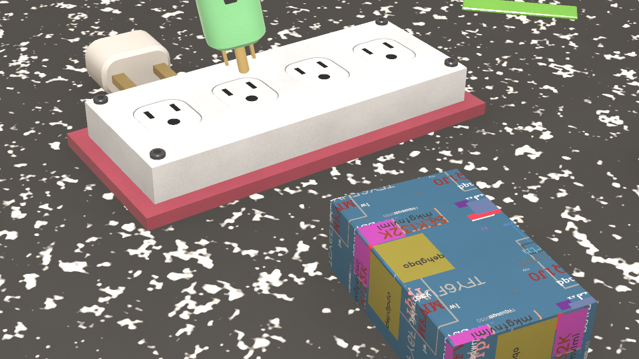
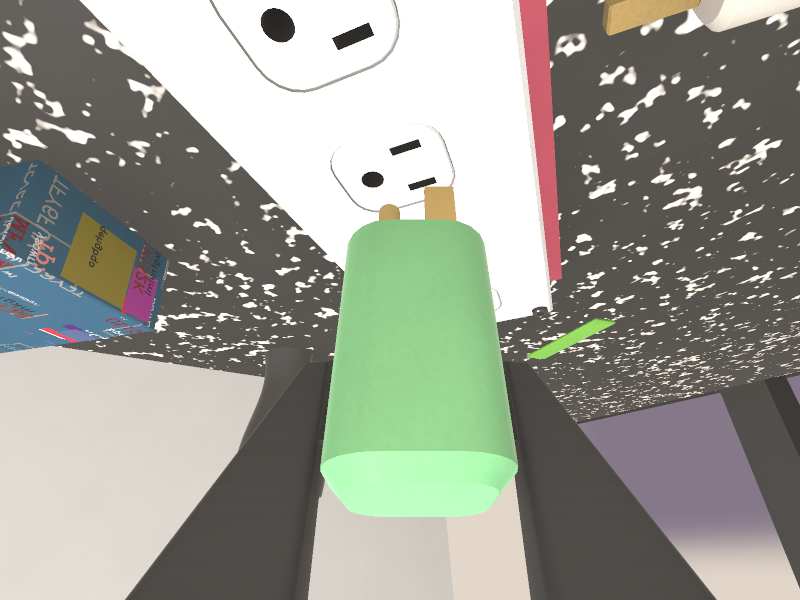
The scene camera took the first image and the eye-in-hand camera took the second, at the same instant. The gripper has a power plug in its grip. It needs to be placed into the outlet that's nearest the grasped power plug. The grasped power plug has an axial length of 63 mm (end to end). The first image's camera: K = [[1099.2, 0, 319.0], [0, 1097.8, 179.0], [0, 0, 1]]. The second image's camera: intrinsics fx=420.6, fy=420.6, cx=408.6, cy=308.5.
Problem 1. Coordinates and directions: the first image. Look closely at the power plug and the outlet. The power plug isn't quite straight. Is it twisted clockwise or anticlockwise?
clockwise
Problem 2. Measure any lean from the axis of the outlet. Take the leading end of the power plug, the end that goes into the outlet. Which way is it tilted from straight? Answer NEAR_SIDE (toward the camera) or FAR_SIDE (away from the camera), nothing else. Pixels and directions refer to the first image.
FAR_SIDE
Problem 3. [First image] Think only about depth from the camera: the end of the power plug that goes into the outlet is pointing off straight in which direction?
Away from the camera
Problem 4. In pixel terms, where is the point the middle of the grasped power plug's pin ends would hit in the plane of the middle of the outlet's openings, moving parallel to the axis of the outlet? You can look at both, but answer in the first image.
[242, 89]
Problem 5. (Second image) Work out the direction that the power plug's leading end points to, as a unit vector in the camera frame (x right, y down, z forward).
[0.00, -0.80, 0.60]
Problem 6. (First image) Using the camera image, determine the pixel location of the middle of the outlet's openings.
[245, 93]
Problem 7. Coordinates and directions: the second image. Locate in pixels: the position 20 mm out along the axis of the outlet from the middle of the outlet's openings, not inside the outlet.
[399, 239]
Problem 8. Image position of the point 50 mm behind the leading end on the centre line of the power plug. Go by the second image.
[417, 415]
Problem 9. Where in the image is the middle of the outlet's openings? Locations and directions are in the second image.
[394, 172]
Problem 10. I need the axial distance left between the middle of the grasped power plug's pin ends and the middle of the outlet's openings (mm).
12.4 mm
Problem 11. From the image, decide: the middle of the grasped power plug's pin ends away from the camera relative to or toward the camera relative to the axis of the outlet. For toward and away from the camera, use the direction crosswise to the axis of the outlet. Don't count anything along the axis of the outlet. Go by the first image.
Away
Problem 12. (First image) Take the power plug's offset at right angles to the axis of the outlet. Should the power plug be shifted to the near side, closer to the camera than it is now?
Yes
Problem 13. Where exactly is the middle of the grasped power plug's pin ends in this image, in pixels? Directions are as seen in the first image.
[241, 64]
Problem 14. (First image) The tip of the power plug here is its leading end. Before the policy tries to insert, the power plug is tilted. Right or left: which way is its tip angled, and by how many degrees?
Right, 9 degrees
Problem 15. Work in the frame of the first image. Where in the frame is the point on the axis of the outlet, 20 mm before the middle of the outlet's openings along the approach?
[244, 53]
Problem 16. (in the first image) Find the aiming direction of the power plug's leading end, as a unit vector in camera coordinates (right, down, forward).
[0.14, 0.77, 0.62]
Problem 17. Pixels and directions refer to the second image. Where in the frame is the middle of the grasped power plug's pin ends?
[414, 210]
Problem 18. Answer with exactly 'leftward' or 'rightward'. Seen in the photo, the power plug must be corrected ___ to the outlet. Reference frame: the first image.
rightward
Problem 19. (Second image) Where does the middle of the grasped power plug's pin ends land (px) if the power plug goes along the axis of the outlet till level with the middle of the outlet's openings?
[411, 170]
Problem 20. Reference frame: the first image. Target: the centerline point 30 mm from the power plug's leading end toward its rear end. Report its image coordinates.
[229, 7]
